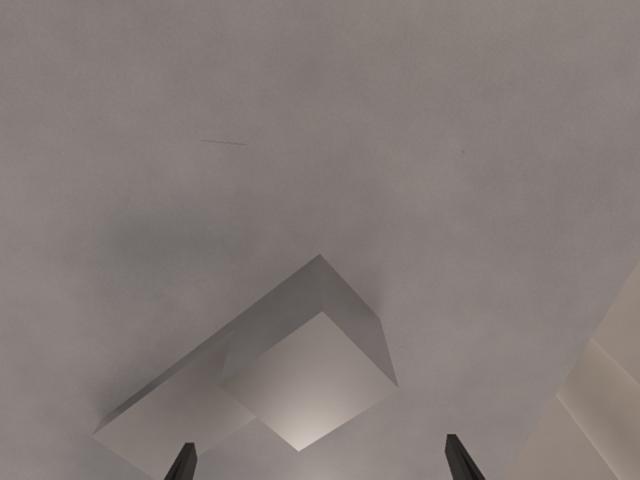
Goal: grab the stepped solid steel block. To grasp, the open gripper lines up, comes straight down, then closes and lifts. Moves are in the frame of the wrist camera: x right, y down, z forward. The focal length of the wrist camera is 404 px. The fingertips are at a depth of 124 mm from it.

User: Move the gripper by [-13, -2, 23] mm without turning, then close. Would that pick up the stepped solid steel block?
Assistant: No.

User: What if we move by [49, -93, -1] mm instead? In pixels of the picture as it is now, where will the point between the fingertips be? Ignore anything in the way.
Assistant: [480, 146]

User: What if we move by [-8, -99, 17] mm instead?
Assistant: [298, 138]

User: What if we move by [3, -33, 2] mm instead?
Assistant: [331, 339]
